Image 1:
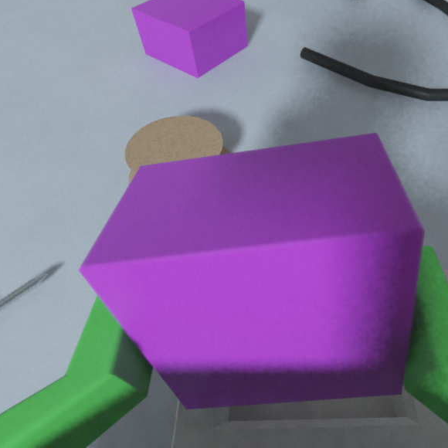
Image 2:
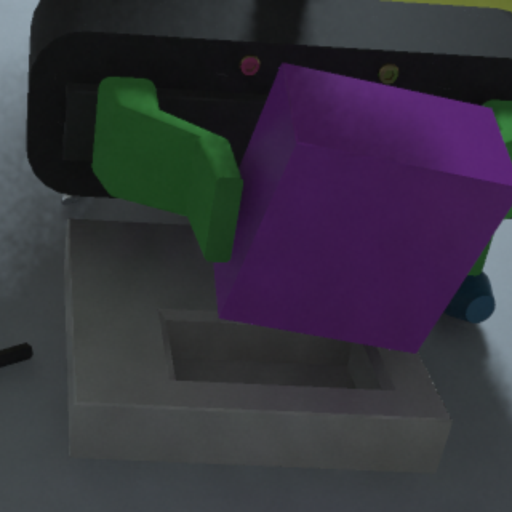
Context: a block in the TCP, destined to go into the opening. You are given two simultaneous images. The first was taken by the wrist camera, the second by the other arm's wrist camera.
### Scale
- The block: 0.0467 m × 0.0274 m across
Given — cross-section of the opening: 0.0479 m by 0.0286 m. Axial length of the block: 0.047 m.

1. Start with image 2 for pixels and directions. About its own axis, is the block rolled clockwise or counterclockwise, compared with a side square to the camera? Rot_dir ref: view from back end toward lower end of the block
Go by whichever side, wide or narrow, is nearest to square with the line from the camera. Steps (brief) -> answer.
Across its lower end, its midline runs from [214, 277] to [405, 312]
Square to the camera, that would run from [220, 251] to [403, 340]
So it's rolled about 24° counterclockwise
=> Counterclockwise
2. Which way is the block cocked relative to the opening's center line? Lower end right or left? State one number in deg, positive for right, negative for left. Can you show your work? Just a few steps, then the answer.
Lower end at [311, 295]
30 mm back along its center line: [364, 191]
If it were straight, that would be at [337, 171]
The difference has a component of 30.2 px right
At about 4.8 px/mm, that's 30.2 / 4.8 = 6.3 mm
Its back end leans asin(6.3 / 30) = 12° that way, so its lower end points left
=> -12
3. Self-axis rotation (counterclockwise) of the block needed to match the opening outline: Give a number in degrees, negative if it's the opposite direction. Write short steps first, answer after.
Across its lower end, its midline runs from [214, 277] to [405, 312]
Matched to the opening, that would run from [214, 277] to [405, 312]
So it's rolled about 0°
=> 0
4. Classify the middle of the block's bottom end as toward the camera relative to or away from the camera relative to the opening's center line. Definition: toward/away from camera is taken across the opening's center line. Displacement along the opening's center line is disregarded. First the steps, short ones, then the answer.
Image 2: lower end at [311, 295], opening at [272, 347]
Image 1: lower end at [289, 344], opening at [312, 359]
Let g be the gap along the axis, d the offset away from image 2's camera, and s the offset to the right in image 2
s ≈ 6.3 mm
In image 2 it looks 13.3 mm out along the axis: 0.87 g + 0.5 d - 0.01 s = 13.3
In image 1 it looks 1.5 mm out along the axis: 0.26 g - 0.96 d - 0.08 s = 1.5
Solving: g = 14.3 mm, d = 1.8 mm
=> Away
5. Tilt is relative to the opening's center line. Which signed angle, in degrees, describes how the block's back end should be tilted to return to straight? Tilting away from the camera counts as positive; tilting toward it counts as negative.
+11°
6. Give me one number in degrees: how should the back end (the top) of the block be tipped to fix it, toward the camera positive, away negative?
-11°
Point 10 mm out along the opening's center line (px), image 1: [315, 348]
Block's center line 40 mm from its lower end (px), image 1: [258, 222]
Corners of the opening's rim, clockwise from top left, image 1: [229, 311], [387, 308], [409, 416], [222, 420]
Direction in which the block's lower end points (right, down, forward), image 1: [0.15, 0.76, 0.63]
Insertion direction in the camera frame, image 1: [0.00, 0.60, 0.80]
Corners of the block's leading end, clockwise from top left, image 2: [210, 238], [395, 273], [415, 354], [217, 319]
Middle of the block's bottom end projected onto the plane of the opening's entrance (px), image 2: [299, 349]
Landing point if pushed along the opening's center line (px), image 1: [288, 360]
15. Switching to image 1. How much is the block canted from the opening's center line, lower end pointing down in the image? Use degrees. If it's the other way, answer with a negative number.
14
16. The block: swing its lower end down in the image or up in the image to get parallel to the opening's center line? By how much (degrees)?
Up, 14°
